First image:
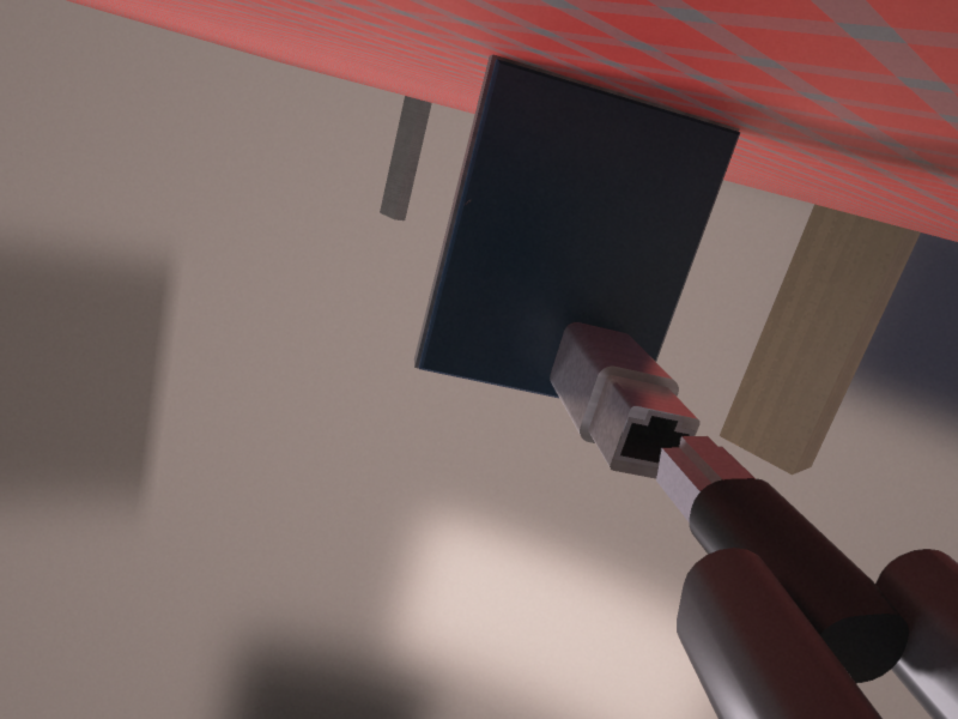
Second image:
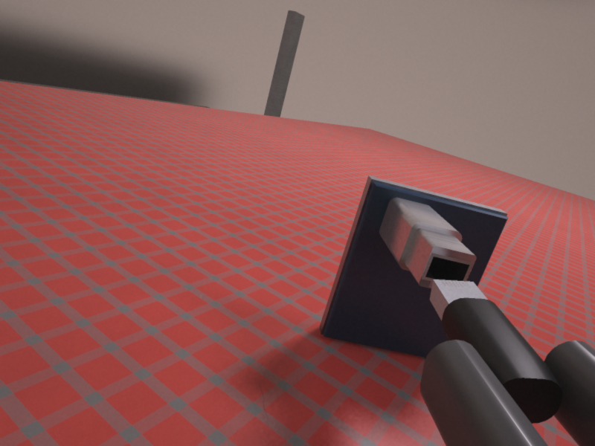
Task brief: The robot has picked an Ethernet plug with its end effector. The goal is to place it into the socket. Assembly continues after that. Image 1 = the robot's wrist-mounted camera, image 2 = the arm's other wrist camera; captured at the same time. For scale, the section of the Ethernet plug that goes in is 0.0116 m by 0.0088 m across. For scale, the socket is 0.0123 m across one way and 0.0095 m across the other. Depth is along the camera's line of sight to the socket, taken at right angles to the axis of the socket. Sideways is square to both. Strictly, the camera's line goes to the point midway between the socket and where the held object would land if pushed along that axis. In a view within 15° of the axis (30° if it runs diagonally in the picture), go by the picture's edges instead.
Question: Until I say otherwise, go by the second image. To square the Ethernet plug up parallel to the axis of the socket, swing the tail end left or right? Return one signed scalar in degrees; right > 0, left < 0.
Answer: 2

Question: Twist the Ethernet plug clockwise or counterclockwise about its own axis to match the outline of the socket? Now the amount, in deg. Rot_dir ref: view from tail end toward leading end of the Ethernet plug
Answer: clockwise, 12°

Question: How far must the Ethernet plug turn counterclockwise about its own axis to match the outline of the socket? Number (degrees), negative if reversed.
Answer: -12

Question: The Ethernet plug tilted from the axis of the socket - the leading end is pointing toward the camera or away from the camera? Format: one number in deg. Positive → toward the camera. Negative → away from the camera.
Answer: -3

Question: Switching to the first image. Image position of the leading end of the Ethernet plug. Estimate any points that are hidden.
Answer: (688, 462)

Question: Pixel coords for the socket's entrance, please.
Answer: (654, 444)

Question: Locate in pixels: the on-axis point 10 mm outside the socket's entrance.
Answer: (673, 470)

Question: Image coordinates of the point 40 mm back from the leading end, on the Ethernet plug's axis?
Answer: (829, 618)

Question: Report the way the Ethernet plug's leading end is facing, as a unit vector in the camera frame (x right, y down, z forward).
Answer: [-0.17, -0.35, 0.92]

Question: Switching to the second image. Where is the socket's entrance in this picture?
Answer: (447, 270)

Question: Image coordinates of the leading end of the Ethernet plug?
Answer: (450, 290)

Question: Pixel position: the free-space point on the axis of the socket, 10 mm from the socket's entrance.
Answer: (460, 285)

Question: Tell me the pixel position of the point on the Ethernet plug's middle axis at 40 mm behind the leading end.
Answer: (514, 382)

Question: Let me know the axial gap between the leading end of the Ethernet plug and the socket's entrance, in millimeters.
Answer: 10 mm

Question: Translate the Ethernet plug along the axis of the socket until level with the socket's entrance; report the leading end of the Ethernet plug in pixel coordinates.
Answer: (438, 275)

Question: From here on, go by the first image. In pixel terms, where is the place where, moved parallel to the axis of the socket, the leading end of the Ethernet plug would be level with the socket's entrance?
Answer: (668, 437)
